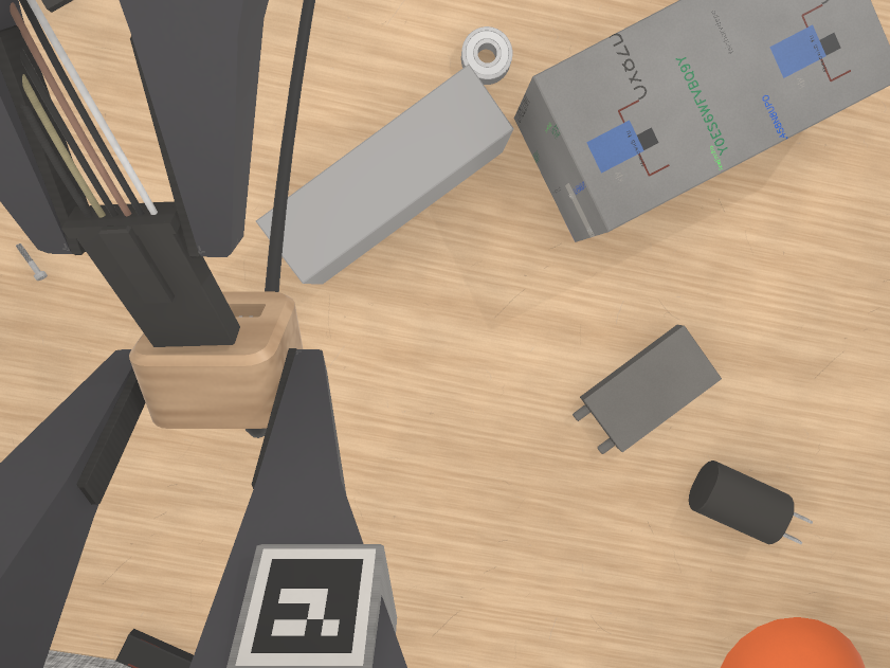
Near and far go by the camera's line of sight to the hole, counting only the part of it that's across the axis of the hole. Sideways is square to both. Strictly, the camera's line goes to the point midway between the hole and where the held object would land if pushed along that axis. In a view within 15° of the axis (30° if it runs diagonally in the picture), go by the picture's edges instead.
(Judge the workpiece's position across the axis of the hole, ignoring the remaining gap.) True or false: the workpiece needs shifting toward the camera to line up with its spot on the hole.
False
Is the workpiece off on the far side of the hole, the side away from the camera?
No
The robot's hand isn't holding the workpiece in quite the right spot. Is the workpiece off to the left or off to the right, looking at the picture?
It's off to the left.
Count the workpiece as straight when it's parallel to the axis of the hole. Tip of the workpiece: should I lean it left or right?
Left.
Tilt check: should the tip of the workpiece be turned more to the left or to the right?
left
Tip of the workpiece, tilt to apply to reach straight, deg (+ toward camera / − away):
11.7°
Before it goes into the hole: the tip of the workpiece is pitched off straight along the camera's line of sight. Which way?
Away from the lens
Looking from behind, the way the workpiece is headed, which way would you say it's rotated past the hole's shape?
Clockwise.
